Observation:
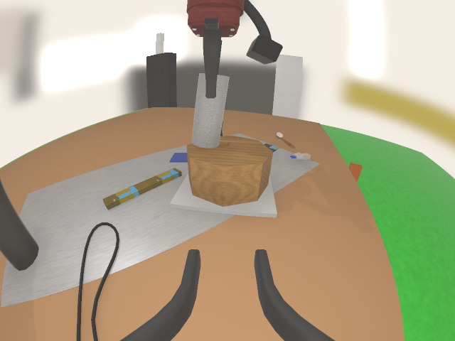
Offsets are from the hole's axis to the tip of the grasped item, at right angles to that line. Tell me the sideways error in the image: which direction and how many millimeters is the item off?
Left, 15.0 mm
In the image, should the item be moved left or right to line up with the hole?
Right
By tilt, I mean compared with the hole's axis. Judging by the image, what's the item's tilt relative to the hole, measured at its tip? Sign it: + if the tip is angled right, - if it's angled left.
-7°
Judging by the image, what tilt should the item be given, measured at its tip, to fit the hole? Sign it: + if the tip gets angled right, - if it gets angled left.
7°
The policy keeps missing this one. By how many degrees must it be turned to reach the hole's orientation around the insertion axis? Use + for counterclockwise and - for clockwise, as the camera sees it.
-17°
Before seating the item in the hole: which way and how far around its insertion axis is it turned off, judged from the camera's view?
counterclockwise 17°
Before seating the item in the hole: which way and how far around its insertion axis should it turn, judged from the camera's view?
clockwise 17°
